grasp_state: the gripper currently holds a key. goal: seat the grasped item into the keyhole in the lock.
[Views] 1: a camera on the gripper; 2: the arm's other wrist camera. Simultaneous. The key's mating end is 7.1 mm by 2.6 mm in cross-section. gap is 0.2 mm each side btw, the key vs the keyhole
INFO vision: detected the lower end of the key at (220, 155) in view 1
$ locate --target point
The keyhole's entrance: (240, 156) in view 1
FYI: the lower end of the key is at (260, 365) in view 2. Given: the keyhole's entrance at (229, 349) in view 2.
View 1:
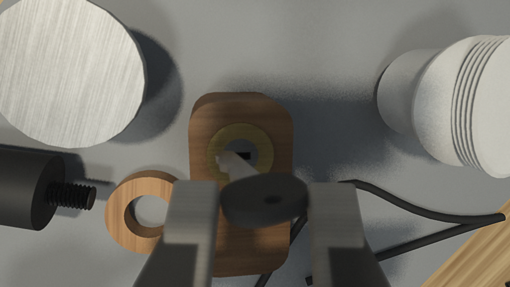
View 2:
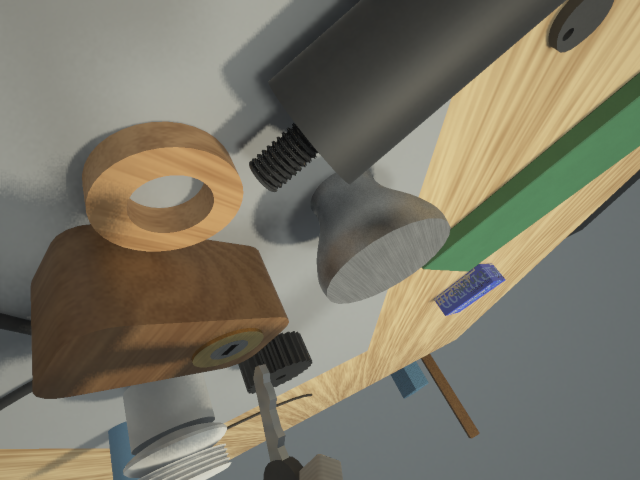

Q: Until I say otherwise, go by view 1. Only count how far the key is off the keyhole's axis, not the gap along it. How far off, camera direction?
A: 5.2 mm too close to the camera.

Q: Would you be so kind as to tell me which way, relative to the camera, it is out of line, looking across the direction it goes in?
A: Toward the camera

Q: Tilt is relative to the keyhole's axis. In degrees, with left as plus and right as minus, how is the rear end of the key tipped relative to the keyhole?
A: -13°

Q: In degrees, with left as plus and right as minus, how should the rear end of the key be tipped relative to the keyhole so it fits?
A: +13°

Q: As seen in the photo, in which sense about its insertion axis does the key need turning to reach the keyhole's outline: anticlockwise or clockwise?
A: clockwise

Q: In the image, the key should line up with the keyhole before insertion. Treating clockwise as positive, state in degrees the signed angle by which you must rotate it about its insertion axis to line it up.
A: +8°

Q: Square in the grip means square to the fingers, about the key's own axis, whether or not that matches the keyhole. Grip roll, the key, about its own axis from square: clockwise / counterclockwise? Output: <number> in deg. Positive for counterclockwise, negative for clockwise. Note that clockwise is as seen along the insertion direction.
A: 8
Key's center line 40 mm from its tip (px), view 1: (269, 203)
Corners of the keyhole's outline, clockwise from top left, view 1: (230, 152), (250, 151), (250, 159), (230, 160)
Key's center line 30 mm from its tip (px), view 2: (282, 469)
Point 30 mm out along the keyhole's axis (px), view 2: (259, 441)
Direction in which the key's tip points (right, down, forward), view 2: [-0.28, -0.89, 0.36]
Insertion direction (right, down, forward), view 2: [-0.43, -0.77, 0.48]
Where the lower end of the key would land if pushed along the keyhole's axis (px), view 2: (250, 337)
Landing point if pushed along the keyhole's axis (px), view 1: (219, 146)
